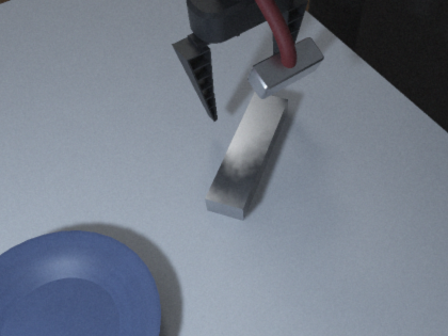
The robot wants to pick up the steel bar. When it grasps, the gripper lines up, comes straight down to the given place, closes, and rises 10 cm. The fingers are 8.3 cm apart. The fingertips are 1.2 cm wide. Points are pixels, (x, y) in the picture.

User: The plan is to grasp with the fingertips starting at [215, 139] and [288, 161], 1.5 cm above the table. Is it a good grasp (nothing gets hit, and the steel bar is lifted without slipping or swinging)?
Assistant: Yes.
